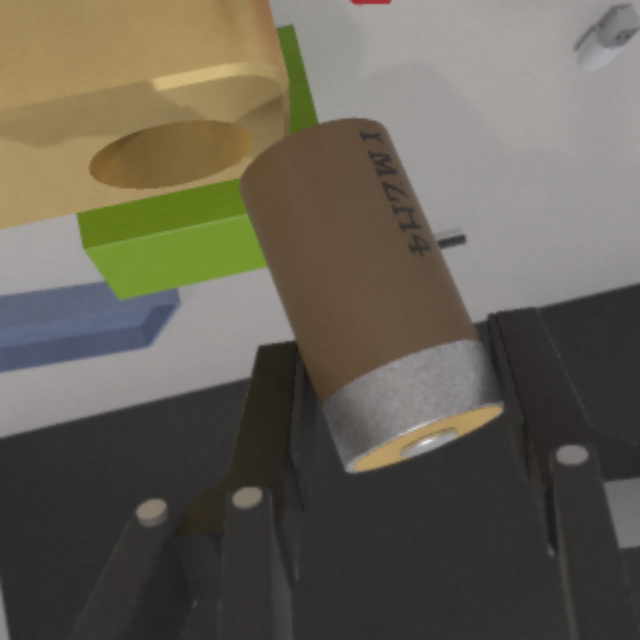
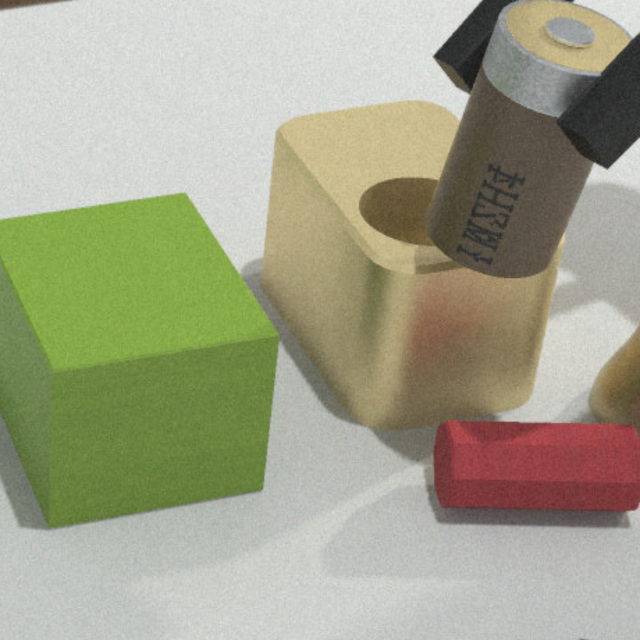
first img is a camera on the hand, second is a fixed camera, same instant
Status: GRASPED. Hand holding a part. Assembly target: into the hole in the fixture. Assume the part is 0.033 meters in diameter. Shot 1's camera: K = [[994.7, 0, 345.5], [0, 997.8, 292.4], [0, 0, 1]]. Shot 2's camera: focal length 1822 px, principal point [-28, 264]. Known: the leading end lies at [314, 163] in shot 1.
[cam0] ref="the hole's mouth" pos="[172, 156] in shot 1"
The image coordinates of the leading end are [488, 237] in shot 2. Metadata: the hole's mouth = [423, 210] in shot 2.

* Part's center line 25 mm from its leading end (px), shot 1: [358, 270]
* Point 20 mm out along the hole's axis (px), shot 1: [192, 247]
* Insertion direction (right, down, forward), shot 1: [-0.24, -0.95, 0.21]
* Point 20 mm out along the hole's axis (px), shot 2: [433, 146]
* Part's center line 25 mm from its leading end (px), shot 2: [520, 158]
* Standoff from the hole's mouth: 9 mm
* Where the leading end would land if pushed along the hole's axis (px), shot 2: [483, 266]
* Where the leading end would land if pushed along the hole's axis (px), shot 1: [304, 123]

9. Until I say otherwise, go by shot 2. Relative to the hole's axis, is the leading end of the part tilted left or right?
Left

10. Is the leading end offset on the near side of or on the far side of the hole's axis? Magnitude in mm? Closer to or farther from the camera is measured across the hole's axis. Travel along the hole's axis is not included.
22 mm to the near side

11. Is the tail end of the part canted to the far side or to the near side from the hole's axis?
Near side

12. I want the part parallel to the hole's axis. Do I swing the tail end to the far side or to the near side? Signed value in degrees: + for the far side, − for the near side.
+2.4

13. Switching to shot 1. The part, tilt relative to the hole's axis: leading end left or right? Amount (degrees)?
7.1° left

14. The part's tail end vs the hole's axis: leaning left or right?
Right
